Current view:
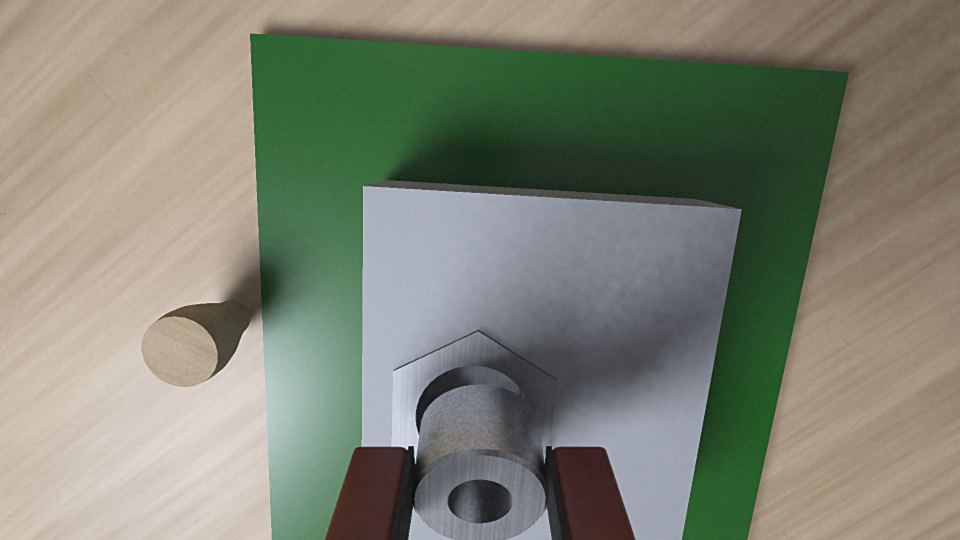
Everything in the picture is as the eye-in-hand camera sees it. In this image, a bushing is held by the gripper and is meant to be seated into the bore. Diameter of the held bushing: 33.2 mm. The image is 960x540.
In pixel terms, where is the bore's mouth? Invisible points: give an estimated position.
(472, 418)
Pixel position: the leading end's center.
(479, 430)
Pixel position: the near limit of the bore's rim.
(473, 365)
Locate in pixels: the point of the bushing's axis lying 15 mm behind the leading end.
(480, 475)
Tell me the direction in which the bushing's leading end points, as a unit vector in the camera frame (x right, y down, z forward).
[0.00, -0.46, 0.89]
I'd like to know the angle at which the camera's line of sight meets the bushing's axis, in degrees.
45
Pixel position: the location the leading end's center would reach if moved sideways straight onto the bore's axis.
(472, 431)
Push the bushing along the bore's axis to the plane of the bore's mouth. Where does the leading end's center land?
(479, 418)
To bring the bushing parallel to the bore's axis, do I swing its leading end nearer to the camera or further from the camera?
Further
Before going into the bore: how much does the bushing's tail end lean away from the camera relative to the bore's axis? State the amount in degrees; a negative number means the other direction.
14
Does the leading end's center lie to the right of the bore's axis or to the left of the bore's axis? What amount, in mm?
2.1 mm right
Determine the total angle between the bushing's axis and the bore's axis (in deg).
14
